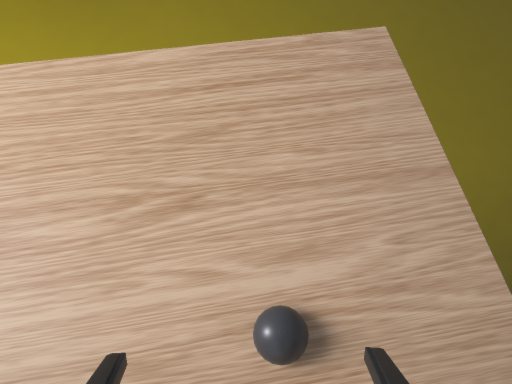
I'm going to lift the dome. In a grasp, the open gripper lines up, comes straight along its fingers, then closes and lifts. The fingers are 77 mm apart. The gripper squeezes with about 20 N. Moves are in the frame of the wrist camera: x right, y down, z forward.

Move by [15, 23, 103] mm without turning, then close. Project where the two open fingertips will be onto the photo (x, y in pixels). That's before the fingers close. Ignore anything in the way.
[213, 316] and [337, 313]

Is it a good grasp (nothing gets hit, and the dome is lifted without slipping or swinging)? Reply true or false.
false
